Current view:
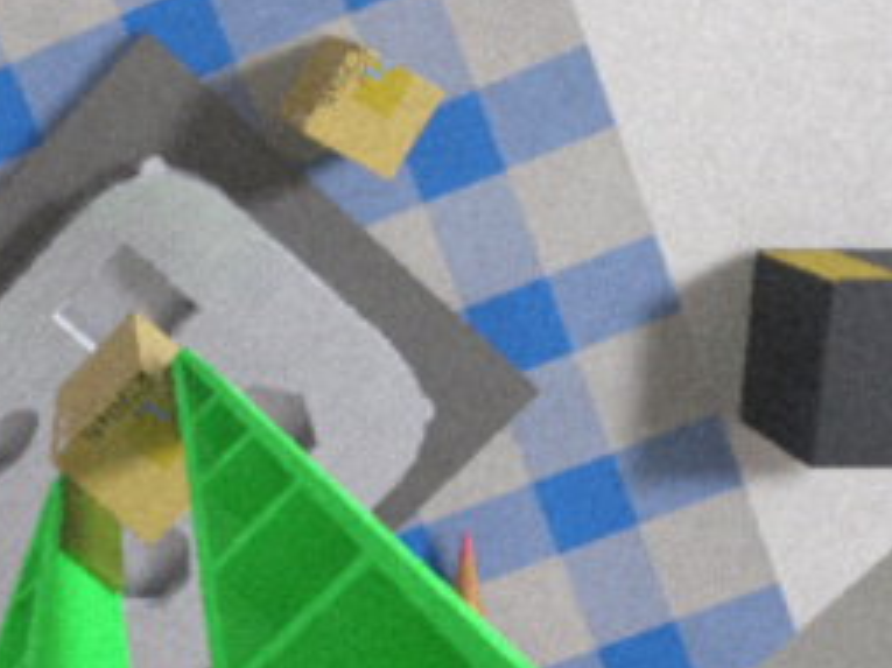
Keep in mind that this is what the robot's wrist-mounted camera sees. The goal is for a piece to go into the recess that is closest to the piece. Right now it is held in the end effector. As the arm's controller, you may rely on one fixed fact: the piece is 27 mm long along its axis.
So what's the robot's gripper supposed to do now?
It's lined up and straight, so slide it straight in.
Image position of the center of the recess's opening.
(127, 312)
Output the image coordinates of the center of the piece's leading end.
(137, 386)
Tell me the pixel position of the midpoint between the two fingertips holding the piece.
(140, 436)
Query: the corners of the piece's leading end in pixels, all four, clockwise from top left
(133, 307), (219, 382), (140, 463), (55, 389)
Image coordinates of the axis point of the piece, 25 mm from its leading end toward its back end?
(145, 451)
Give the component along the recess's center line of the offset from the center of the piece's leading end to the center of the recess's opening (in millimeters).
39.9 mm
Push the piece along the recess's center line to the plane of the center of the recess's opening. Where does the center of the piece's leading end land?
(128, 312)
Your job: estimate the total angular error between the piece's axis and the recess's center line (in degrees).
0 deg
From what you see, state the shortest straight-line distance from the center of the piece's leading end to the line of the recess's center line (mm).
0.1 mm
